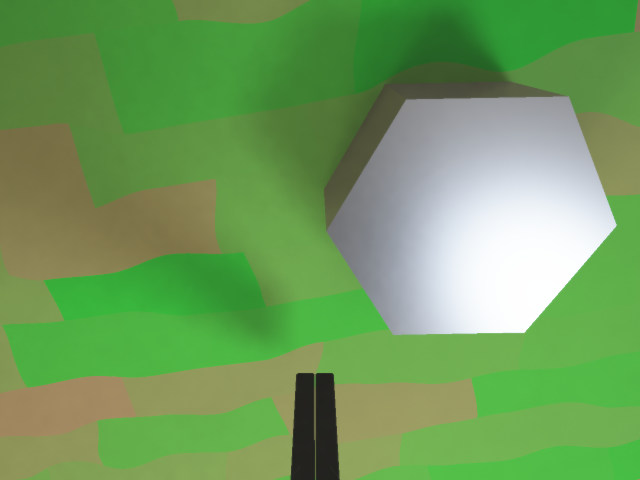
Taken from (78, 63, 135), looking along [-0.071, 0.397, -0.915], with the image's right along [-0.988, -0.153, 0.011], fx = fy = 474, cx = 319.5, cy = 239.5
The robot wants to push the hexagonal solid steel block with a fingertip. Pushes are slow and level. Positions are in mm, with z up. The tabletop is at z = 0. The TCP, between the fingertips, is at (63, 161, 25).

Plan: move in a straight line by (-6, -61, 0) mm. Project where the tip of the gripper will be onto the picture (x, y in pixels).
(375, 211)

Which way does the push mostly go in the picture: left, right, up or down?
up

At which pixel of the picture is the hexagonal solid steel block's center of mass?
(453, 205)

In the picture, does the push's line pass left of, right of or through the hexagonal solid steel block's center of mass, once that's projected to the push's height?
Left of it

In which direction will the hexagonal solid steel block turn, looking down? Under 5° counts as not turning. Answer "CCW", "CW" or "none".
CW

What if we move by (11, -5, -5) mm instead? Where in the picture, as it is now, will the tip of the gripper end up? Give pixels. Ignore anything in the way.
(282, 370)

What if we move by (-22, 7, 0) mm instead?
(381, 423)

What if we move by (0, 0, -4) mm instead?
(315, 388)

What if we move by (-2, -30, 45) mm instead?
(352, 448)

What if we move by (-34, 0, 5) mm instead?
(429, 423)
